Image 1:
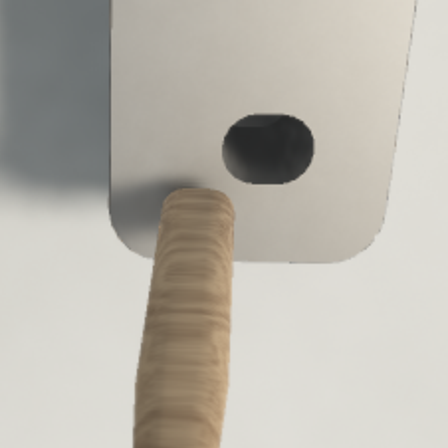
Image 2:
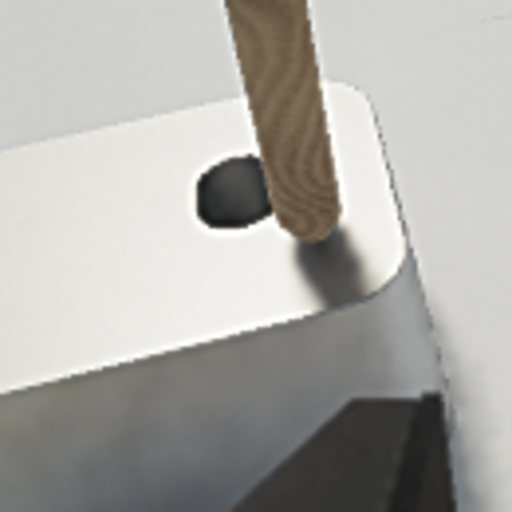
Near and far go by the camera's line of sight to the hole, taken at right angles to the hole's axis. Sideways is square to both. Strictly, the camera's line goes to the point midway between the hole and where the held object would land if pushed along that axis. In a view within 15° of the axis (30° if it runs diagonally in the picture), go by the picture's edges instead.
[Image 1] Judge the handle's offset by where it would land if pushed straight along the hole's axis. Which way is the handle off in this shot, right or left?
It's off to the left.
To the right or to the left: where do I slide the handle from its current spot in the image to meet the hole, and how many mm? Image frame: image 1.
To the right, 13.2 mm
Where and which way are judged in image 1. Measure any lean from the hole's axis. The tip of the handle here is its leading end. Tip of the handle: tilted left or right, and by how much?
Right by 6°
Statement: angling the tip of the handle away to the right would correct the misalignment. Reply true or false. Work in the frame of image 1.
false
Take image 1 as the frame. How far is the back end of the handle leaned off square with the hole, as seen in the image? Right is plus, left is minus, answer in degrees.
-6°
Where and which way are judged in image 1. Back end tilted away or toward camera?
away
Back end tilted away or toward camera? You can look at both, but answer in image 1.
away
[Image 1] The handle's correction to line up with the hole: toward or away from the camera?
Toward
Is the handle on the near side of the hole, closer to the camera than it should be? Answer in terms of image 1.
No
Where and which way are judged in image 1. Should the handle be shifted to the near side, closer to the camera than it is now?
Yes
